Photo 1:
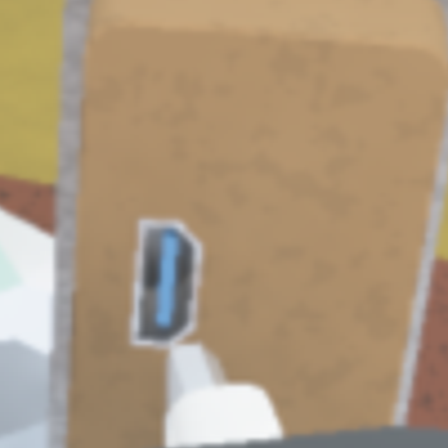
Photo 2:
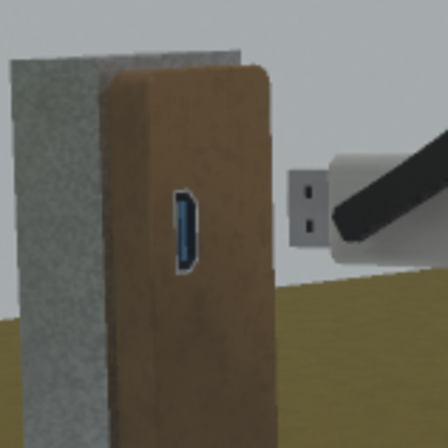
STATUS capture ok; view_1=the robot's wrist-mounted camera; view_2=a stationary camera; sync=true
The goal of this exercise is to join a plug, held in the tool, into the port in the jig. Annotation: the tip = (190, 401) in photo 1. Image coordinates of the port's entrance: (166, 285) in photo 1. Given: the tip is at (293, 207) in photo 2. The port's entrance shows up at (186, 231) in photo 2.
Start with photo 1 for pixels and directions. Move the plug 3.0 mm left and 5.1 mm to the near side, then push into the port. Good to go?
No. That move goes the wrong way. Swing the plug's rear end 15 degrees left, pivoting on its tip. Twist it 2 degrees clockwise, as seen from its rear end. Shift the plug 3.0 mm left and 5.1 mm to the far side. Then slide it straight in.
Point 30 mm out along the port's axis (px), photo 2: (309, 238)
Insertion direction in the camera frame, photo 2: [-0.68, -0.09, 0.73]
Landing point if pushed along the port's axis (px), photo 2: (196, 202)
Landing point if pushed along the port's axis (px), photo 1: (198, 247)
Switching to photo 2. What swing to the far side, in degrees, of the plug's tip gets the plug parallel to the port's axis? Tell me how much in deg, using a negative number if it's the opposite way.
15
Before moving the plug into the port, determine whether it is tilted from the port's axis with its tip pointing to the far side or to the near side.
Near side
